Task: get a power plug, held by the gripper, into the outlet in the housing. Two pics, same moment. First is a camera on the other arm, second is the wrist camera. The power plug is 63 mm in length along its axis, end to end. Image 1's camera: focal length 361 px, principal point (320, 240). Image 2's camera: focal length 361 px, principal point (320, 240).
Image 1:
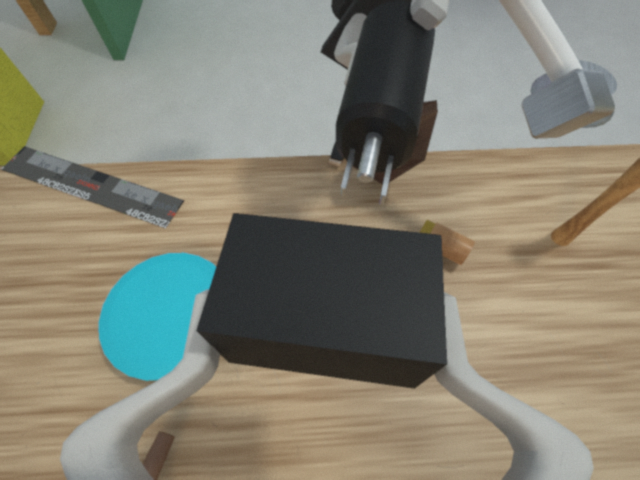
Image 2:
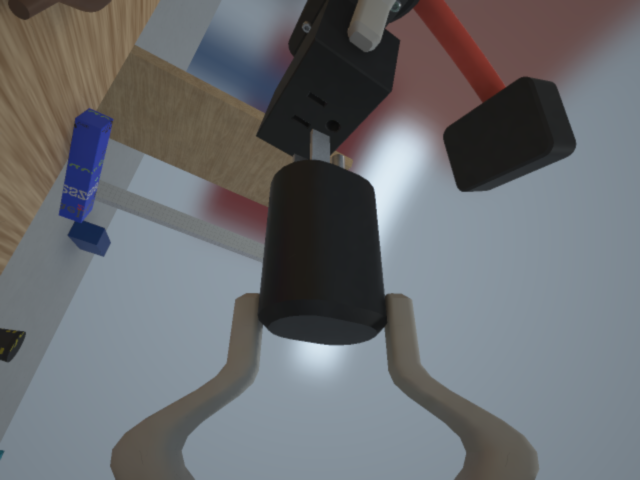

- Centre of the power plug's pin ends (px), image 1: (363, 189)
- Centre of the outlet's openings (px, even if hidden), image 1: (336, 249)
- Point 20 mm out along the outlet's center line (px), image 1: (343, 194)
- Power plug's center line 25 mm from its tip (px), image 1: (378, 123)
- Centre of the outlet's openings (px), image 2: (320, 118)
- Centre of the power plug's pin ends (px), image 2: (323, 151)
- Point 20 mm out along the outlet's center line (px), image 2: (308, 156)
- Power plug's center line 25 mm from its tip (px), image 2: (323, 210)
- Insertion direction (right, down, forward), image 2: [0.21, -0.84, 0.50]
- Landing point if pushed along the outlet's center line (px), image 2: (334, 112)
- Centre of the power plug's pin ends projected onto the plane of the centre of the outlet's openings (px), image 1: (358, 246)
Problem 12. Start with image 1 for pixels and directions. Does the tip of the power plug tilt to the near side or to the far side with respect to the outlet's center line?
Far side
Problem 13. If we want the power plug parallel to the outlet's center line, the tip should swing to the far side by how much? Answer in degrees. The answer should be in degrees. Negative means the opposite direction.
-10
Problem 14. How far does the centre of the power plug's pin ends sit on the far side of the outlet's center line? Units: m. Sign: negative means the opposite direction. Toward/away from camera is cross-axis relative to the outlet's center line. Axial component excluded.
-0.003
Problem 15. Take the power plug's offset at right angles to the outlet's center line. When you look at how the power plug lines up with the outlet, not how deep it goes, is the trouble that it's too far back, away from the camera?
No
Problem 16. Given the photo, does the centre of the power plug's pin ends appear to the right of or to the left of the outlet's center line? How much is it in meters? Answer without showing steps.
0.006 m right
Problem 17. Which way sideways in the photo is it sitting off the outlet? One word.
right
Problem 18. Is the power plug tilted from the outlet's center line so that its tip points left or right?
Left
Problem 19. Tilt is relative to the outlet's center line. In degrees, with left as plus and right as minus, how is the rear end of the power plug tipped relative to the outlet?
-6°
